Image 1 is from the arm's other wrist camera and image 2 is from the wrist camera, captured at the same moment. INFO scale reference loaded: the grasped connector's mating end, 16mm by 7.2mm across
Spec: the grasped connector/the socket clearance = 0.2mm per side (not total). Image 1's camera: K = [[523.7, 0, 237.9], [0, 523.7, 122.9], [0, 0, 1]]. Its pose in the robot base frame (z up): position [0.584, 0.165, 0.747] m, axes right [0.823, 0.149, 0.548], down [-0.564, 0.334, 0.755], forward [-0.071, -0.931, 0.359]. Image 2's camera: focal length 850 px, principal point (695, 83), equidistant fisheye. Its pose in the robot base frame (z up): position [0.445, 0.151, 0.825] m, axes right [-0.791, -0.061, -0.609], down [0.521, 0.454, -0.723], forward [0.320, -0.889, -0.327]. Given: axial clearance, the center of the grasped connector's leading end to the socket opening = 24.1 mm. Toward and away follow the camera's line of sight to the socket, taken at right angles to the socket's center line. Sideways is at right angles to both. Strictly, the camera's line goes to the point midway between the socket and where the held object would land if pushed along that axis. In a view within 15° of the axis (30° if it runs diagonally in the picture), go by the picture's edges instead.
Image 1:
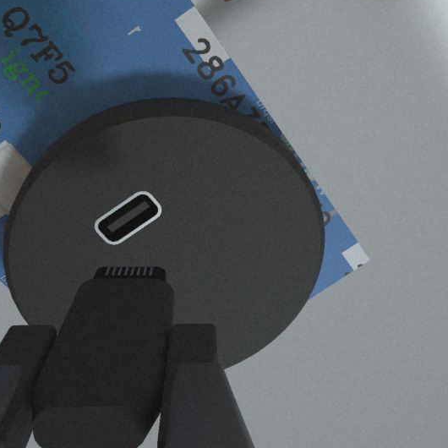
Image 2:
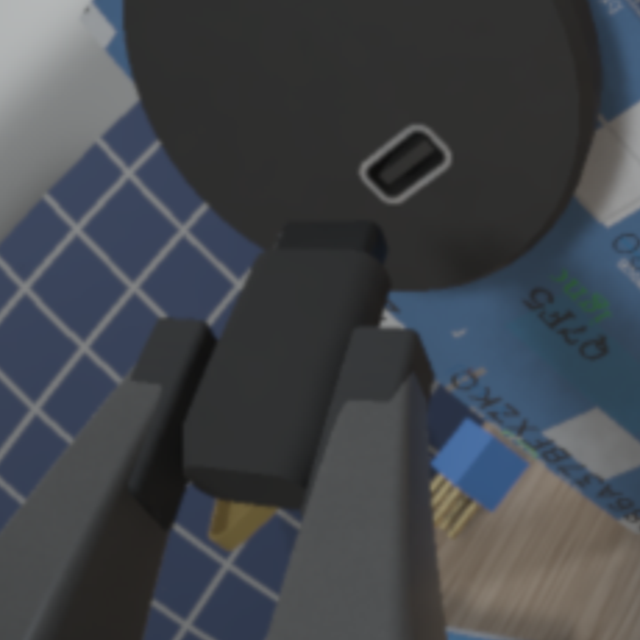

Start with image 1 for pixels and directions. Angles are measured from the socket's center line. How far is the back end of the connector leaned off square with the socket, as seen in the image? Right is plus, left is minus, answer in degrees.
-6°
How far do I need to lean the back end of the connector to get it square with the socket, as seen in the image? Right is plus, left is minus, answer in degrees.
6°
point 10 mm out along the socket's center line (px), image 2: (383, 198)
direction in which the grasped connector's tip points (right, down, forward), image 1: [-0.06, -0.23, 0.97]
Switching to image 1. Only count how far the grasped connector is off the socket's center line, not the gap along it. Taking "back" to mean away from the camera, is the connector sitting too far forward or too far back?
too far back
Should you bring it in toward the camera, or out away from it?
In toward the camera
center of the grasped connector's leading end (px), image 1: (131, 280)
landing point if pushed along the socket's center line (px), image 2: (392, 152)
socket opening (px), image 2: (404, 165)
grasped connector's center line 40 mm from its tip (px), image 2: (253, 468)
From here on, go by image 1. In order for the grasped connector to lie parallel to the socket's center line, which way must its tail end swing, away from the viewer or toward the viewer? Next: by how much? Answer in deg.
away, 6°
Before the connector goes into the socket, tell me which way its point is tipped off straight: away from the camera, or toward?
Away
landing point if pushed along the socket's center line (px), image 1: (134, 226)
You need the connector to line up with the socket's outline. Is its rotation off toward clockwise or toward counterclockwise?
It's off toward clockwise.
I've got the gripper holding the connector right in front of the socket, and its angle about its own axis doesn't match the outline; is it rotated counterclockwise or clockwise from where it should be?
It's rotated 36° clockwise from where it should be.
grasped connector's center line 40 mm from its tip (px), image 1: (94, 414)
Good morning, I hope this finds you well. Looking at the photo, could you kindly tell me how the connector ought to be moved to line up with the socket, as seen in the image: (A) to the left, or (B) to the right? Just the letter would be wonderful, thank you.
A
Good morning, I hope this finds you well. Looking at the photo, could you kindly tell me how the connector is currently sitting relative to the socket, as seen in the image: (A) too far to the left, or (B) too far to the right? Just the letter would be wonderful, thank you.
B
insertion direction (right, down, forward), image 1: [-0.15, -0.33, 0.93]
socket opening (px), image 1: (128, 218)
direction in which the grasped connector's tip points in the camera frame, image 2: [-0.04, -0.55, 0.84]
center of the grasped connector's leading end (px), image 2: (336, 237)
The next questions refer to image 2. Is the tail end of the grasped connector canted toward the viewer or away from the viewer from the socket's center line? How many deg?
away, 1°
